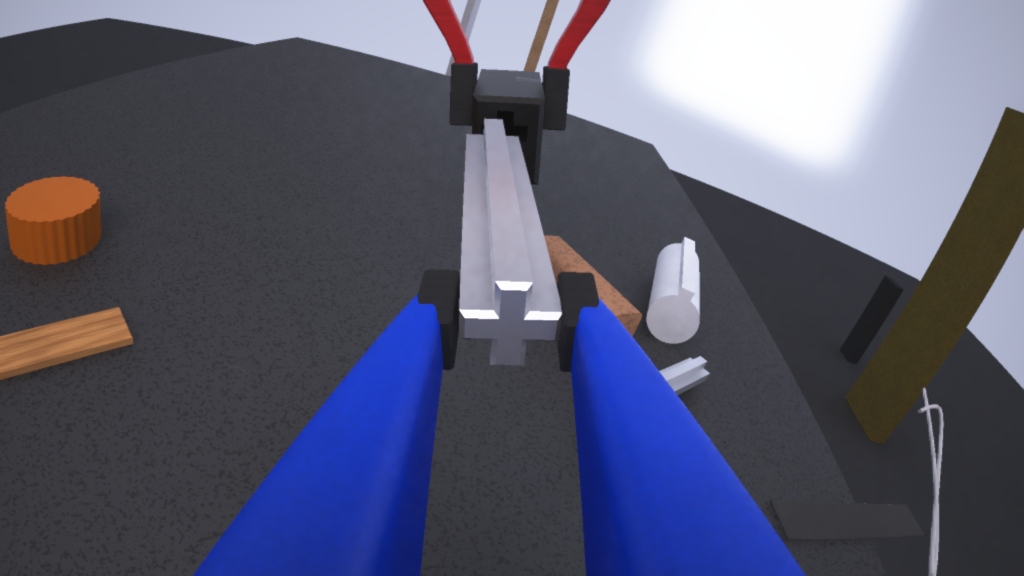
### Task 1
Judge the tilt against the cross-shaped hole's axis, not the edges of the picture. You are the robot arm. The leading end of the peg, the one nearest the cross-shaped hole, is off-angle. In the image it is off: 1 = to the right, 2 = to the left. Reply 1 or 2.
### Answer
2
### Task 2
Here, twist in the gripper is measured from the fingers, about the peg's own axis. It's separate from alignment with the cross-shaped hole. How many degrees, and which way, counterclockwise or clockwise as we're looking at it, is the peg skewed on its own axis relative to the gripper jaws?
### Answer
2.9 degrees clockwise
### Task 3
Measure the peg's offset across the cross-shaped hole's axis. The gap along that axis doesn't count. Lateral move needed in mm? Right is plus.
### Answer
3.9 mm
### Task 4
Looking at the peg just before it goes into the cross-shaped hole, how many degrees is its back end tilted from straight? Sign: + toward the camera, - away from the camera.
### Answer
+2.0°
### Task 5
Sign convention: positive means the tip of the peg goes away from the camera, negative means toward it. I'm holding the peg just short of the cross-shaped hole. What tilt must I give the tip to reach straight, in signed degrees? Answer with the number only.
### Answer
-2.0
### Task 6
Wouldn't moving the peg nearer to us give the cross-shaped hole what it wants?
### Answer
No
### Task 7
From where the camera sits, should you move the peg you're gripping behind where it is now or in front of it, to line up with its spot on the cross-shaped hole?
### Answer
Behind
